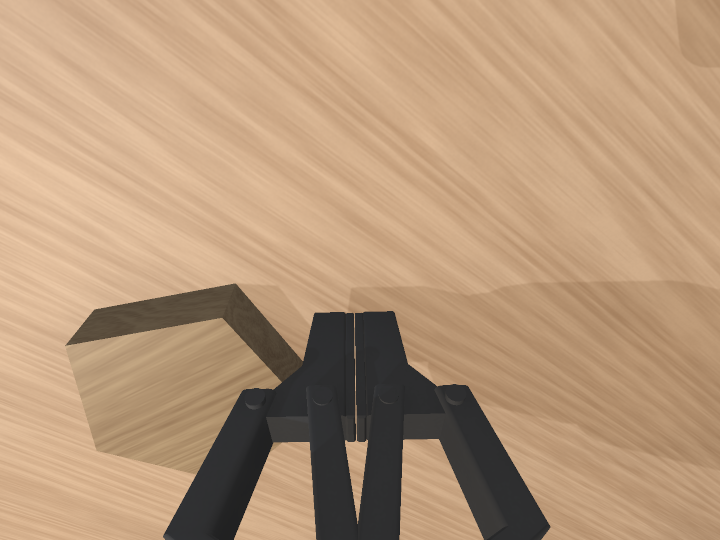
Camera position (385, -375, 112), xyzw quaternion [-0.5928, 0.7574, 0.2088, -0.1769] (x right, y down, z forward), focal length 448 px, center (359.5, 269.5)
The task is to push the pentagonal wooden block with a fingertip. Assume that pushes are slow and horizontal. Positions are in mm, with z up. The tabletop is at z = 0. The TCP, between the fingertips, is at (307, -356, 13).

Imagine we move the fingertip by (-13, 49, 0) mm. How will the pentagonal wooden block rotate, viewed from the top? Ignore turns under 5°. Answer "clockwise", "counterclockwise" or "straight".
straight
